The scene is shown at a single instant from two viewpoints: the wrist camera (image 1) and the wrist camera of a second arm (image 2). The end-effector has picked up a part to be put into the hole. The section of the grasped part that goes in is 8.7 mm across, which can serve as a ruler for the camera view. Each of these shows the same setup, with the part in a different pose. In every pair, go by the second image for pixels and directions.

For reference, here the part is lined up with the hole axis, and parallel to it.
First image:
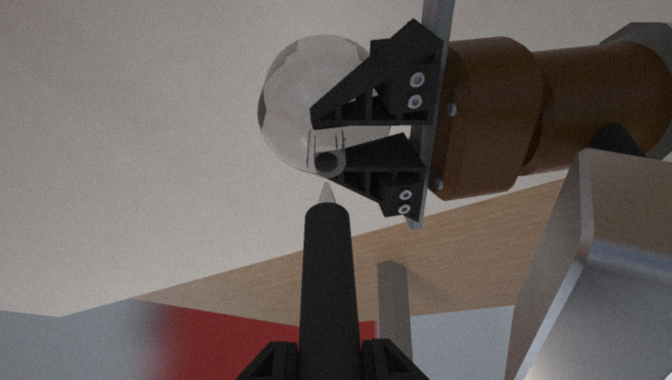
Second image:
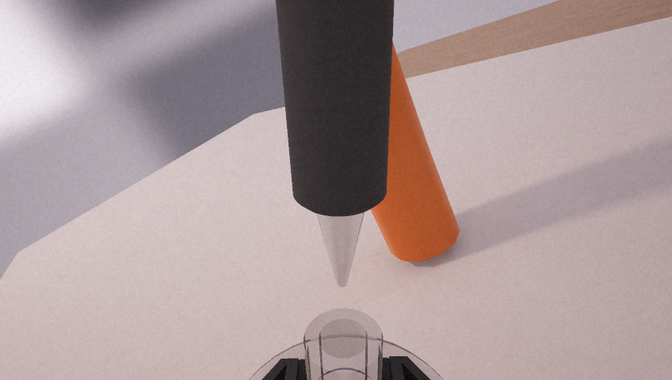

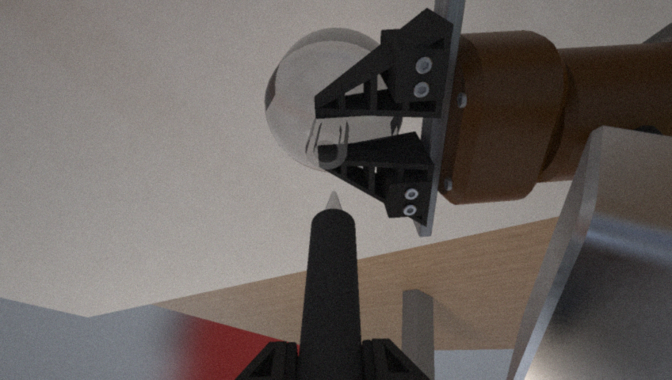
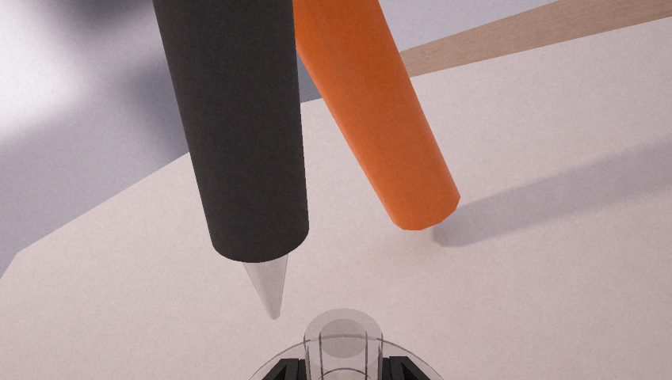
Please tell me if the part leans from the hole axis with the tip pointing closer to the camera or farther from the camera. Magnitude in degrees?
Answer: farther, 4 degrees
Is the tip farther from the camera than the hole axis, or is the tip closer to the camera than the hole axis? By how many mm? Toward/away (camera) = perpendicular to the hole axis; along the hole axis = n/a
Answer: closer, 2 mm
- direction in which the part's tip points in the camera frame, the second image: [0.02, 0.86, 0.52]
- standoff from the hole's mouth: 9 mm

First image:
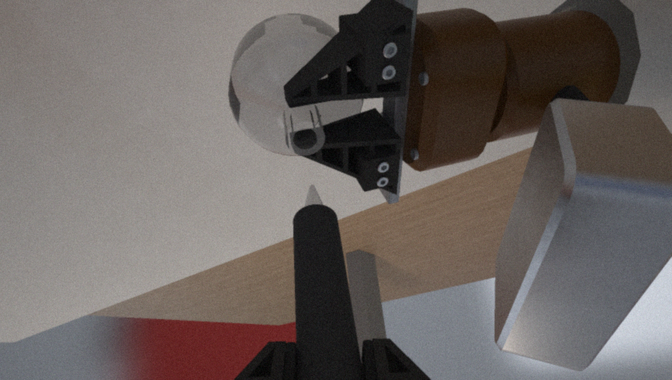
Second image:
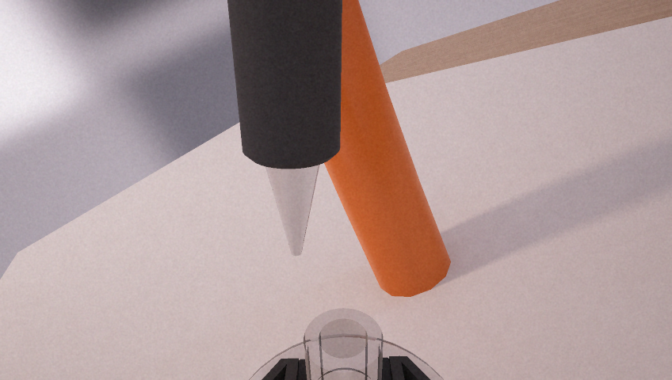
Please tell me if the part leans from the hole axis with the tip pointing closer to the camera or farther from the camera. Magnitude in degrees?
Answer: closer, 3 degrees
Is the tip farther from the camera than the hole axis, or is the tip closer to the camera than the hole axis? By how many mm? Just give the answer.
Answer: farther, 1 mm
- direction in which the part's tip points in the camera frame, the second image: [-0.01, 0.91, 0.42]
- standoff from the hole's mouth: 20 mm
